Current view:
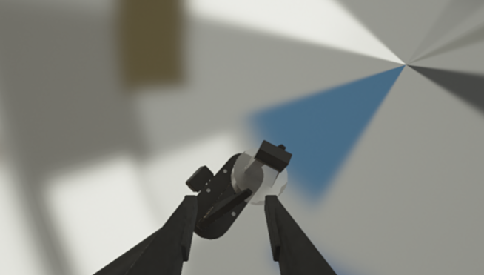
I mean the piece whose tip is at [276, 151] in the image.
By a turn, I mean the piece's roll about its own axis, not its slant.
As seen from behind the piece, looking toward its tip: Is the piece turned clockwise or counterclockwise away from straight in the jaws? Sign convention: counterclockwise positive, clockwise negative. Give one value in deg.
-11
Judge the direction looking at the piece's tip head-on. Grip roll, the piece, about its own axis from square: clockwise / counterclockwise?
Counterclockwise
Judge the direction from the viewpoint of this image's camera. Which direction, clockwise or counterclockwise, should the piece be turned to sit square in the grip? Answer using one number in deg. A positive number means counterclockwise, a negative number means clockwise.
-11
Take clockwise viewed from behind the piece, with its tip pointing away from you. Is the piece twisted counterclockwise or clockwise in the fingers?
Clockwise
